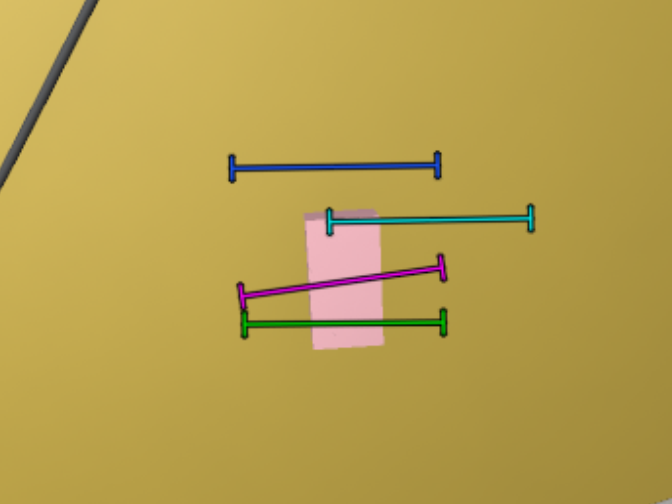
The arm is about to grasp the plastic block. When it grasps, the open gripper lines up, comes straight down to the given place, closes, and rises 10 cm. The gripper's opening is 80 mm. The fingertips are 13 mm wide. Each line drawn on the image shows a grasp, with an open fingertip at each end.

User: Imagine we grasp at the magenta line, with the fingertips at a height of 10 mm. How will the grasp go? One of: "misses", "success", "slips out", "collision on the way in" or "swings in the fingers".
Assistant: success
